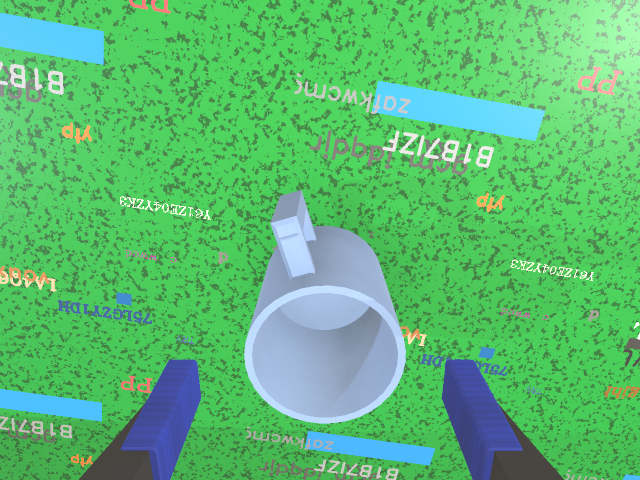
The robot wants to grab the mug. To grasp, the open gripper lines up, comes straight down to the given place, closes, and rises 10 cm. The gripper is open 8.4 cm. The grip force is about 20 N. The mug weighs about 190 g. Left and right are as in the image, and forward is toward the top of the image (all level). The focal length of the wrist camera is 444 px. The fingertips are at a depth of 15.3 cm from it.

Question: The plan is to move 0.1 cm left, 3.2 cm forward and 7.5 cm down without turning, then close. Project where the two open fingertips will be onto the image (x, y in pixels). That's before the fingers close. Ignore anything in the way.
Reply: (232, 225) and (407, 225)

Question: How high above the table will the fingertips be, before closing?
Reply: 5.1 cm

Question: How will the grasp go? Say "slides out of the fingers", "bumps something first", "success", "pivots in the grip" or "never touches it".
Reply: success

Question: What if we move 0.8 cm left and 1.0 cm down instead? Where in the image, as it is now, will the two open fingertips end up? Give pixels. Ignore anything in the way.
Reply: (183, 361) and (412, 362)

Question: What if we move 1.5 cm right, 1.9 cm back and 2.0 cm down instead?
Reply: (254, 386) and (464, 387)
